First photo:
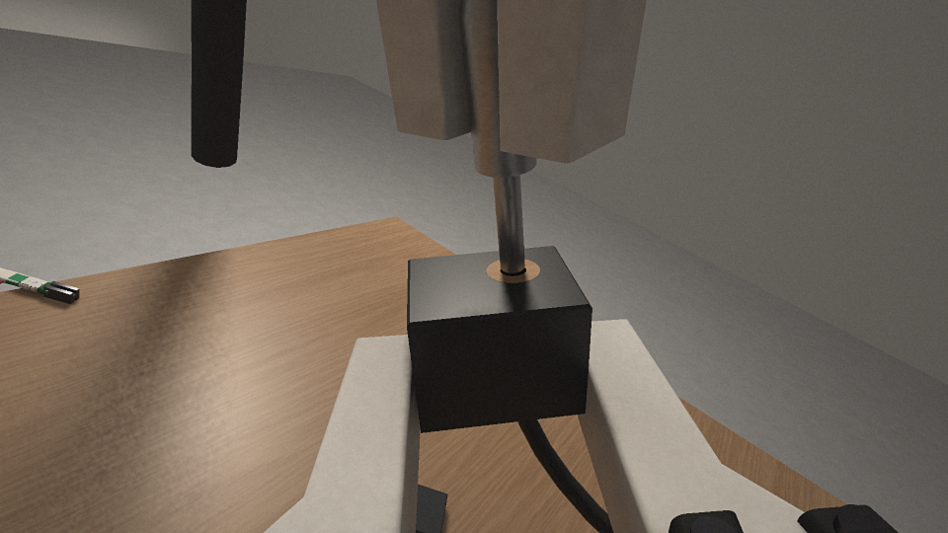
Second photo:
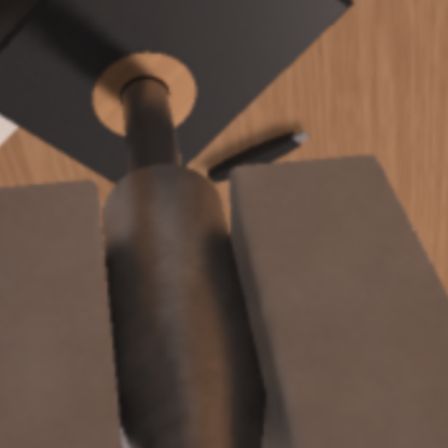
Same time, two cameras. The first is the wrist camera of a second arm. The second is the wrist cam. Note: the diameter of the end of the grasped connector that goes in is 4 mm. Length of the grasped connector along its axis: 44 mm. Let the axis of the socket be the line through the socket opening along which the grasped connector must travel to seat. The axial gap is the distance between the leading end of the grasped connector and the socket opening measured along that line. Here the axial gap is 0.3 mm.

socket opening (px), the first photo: [513, 270]
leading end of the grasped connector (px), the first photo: [512, 268]
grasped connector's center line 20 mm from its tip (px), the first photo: [504, 151]
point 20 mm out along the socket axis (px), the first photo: [510, 147]
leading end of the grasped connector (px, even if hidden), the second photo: [144, 96]
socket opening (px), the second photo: [144, 95]
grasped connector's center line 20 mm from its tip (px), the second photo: [165, 232]
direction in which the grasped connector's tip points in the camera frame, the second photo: [-0.05, -0.42, 0.90]
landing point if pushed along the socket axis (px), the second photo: [144, 94]
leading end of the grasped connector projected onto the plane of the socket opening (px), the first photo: [512, 270]
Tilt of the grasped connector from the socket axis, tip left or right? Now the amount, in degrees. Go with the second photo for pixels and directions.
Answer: 1 deg right
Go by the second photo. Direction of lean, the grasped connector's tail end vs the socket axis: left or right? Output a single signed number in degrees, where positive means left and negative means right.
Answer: 1
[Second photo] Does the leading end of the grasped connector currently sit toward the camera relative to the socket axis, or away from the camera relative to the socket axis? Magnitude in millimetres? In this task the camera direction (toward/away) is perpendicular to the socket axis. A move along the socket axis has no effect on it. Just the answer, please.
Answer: 0.1 mm toward
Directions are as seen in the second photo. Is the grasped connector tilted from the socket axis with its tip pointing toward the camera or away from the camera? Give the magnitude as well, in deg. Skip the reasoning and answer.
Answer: 7 deg away
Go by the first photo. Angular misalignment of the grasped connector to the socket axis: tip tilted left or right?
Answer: right
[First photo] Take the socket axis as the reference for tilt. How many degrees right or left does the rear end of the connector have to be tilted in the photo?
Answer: 2° right.
